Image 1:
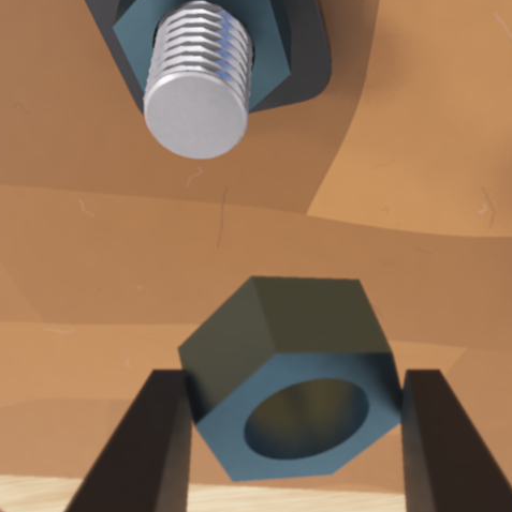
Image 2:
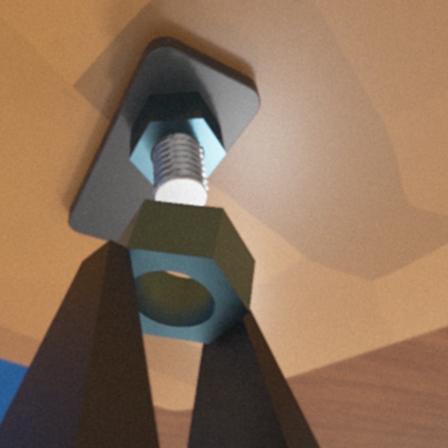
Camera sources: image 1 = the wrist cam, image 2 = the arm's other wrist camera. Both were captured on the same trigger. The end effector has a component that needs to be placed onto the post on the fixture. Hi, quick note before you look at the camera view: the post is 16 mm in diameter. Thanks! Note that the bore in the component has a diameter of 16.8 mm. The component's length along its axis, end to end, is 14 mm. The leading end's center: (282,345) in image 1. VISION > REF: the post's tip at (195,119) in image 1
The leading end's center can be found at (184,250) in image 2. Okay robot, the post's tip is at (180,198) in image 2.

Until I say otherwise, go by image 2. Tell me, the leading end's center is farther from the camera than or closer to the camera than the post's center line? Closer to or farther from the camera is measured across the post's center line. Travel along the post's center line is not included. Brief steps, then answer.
Image 2: leading end at (184,250), post at (180,198)
Image 1: leading end at (282,345), post at (195,119)
Let g be the gap along the axis, d the offset away from image 2's camera, and s the offset to the right in image 2
s ≈ -0.1 mm
In image 2 it looks 10.7 mm out along the axis: 0.71 g + 0.7 d = 10.7
In image 1 it looks 27.4 mm out along the axis: 0.6 g - 0.42 d + 0.68 s = 27.4
Solving: g = 33.0 mm, d = -18.2 mm
Answer: Closer
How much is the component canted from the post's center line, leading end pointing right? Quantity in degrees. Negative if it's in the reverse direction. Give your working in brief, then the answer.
Leading end at (184,250)
10 mm back along its center line: (174,286)
If it were straight, that would be at (187,290)
The difference has a component of 12.1 px left
At about 5.13 px/mm, that's 12.1 / 5.13 = 2.4 mm
Its rear end leans asin(2.4 / 10) = 14° that way, so its leading end points right
Answer: +14
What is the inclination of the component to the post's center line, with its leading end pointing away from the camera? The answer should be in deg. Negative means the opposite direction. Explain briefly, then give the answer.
Leading end at (184,250)
10 mm back along its center line: (174,286)
If it were straight, that would be at (187,290)
The difference has a component of 3.5 px closer to the camera
At about 2.79 px/mm, that's 3.5 / 2.79 = 1.3 mm
Its rear end leans asin(1.3 / 10) = 7° that way, so its leading end points farther from the camera
Answer: +7
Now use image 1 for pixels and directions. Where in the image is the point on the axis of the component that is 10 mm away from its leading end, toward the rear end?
(300,400)
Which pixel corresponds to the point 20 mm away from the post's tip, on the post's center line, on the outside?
(183,211)
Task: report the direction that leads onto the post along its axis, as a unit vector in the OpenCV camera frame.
[0.00, -0.82, 0.57]
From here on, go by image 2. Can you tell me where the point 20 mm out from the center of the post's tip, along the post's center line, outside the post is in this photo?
(185,254)
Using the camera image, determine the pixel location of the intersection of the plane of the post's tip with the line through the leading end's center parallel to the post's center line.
(176,146)
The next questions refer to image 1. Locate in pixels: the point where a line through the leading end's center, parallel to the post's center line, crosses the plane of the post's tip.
(284,186)
